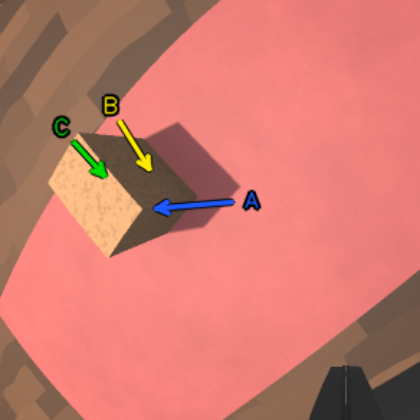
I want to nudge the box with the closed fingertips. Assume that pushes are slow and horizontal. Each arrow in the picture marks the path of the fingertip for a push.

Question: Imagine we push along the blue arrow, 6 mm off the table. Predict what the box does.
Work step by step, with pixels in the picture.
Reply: The push goes from (232, 202) to (156, 208).
In the picture, it goes mostly left.
The center of mass is at (126, 189). Projected to the push's height, it's at (150, 186).
The push's line passes below the center of mass.
Pushing left, below the center of mass, turns it clockwise.
Answer: It slides, and turns clockwise by about 25° (seen from above).
